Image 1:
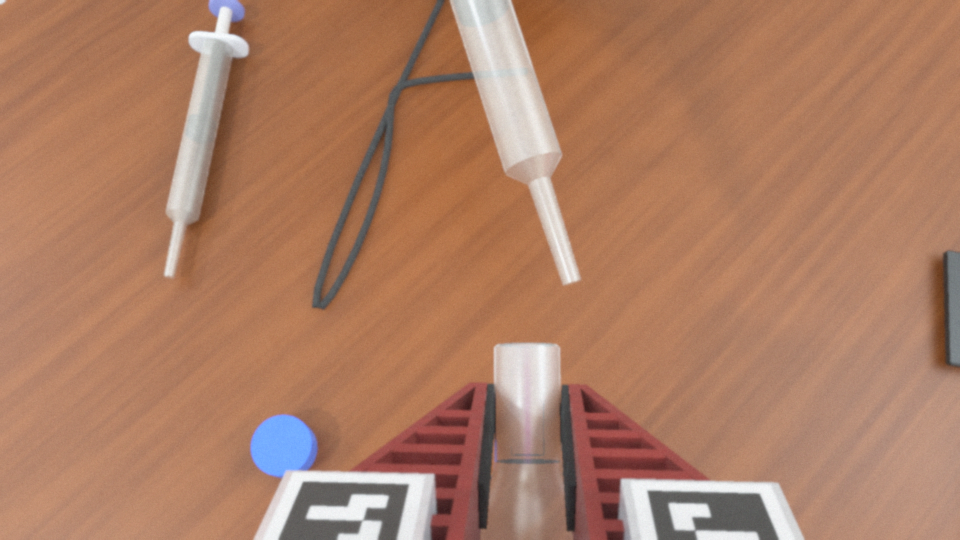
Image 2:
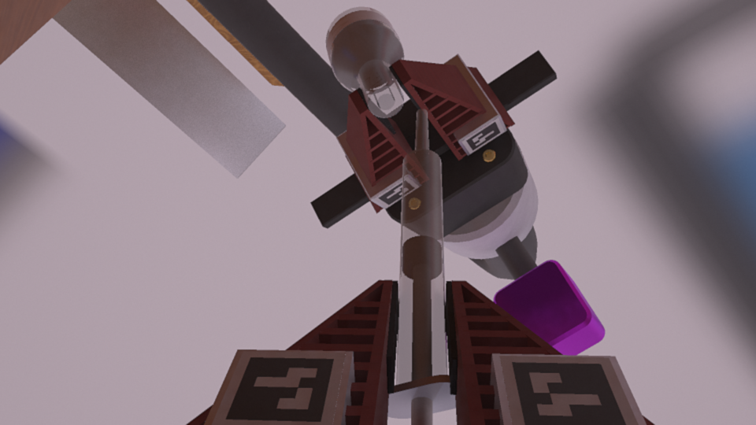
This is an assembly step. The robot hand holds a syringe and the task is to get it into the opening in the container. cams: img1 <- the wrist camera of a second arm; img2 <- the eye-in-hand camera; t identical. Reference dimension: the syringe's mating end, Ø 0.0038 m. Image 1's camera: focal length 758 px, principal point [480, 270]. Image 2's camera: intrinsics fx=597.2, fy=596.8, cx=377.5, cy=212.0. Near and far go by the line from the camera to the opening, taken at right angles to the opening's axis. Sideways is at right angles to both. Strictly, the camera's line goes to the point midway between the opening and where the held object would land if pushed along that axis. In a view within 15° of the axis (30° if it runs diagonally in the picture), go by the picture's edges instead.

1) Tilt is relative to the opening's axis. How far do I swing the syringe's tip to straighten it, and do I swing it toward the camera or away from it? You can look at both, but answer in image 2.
5°, away from the camera

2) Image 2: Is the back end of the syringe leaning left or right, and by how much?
Left, 16°

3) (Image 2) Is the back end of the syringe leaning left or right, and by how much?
Left, 16°

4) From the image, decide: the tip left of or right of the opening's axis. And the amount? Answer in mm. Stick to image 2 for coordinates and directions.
Right, 8.0 mm

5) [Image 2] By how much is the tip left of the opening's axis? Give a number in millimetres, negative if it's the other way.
-8.0

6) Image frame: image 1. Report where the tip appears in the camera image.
[572, 282]

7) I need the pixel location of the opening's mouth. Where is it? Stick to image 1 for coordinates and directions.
[526, 345]

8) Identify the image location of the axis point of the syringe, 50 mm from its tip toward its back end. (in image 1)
[482, 7]

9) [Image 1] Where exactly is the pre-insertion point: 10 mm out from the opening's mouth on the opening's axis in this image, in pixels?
[526, 285]

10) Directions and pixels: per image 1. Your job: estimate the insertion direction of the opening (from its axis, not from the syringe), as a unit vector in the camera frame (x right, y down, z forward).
[0.00, 0.99, -0.17]

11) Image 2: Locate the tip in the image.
[422, 113]

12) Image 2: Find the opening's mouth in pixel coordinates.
[386, 102]

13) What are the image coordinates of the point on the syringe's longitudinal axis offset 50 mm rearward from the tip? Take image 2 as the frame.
[422, 251]

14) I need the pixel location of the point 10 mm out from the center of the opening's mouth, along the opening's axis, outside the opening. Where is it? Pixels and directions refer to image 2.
[392, 117]

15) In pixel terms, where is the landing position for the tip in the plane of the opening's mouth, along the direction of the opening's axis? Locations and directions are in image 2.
[414, 97]

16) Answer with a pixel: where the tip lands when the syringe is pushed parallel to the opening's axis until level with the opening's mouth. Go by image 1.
[573, 343]

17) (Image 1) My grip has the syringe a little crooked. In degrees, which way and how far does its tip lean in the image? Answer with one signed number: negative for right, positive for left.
-17°

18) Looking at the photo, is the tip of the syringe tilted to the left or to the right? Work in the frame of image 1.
To the right.

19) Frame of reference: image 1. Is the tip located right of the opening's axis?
Yes

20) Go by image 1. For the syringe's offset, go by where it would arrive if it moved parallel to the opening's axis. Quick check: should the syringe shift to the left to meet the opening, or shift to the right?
It should shift to the left.
